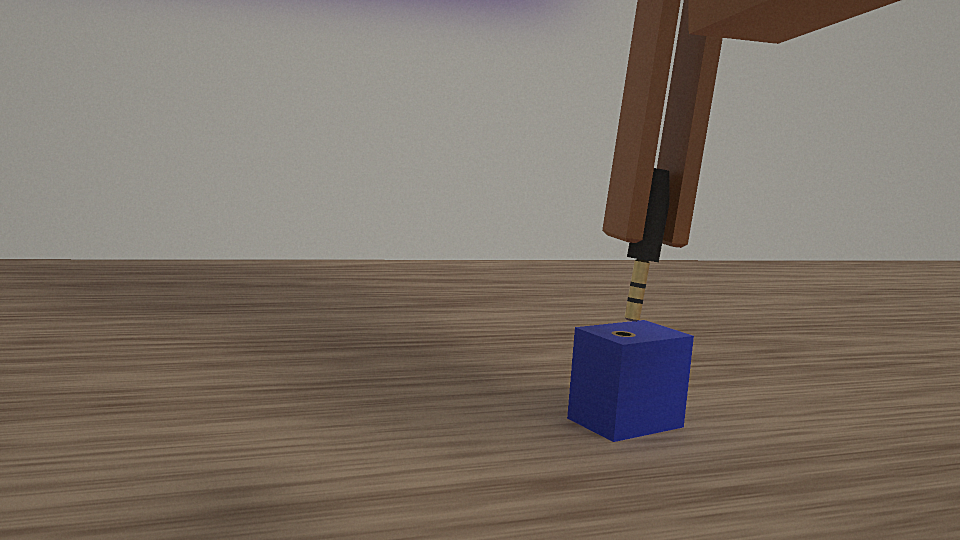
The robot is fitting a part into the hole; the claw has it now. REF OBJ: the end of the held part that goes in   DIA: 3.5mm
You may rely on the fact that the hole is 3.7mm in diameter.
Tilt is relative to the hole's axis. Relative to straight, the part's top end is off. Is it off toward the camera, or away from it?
away

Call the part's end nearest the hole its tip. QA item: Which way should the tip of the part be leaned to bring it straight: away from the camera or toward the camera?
The tip should be leaned 8° away from the camera.

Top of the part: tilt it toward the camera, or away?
Toward

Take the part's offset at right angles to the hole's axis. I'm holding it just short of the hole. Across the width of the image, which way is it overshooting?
To the right.

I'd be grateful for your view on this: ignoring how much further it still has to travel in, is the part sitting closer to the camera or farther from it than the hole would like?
closer

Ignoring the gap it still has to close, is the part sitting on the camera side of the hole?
Yes

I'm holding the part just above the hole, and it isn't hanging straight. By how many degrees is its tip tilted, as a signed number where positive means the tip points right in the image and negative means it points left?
-5°
